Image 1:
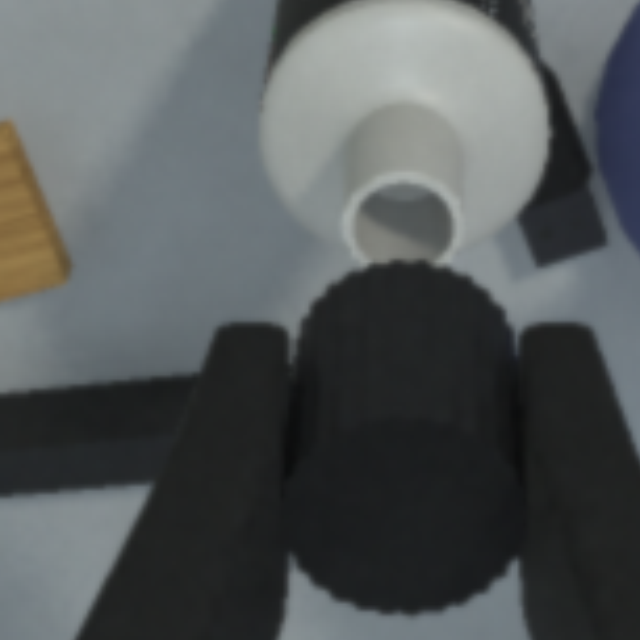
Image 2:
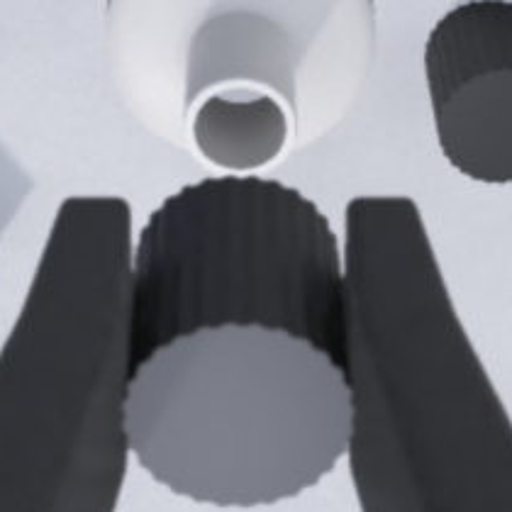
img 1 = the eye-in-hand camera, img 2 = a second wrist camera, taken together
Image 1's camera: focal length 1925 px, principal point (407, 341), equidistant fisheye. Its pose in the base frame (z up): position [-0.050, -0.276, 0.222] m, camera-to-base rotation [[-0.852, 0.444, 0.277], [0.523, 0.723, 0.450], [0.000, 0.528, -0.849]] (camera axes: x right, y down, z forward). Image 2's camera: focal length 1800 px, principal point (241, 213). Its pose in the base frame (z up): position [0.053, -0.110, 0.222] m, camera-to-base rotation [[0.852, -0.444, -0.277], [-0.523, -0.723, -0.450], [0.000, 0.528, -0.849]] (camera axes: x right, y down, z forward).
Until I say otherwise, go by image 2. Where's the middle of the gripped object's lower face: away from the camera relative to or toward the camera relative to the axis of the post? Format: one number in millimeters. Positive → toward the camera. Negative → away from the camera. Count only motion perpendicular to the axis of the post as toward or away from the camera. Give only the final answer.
-0.7
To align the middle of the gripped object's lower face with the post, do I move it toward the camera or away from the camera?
Toward
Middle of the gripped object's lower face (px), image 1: (405, 355)
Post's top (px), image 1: (403, 227)
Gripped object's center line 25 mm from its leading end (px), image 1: (403, 518)
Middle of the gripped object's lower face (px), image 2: (237, 262)
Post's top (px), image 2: (240, 129)
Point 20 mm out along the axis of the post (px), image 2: (240, 224)
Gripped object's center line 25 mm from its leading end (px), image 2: (238, 417)
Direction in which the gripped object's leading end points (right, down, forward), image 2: [-0.01, -0.53, 0.85]
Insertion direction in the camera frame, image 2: [0.00, -0.53, 0.85]
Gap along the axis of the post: 26.0 mm
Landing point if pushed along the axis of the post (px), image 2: (237, 134)
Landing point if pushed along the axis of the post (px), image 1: (406, 222)
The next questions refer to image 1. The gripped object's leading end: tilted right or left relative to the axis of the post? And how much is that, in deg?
0 degrees
